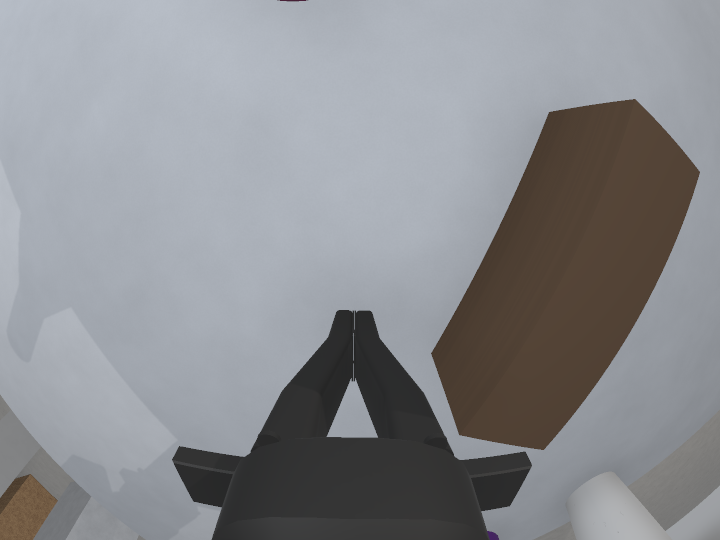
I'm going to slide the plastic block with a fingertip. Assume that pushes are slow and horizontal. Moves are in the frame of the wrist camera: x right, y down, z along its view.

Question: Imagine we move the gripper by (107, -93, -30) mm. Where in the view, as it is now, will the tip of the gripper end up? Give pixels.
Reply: (588, 129)

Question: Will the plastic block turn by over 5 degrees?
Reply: Yes
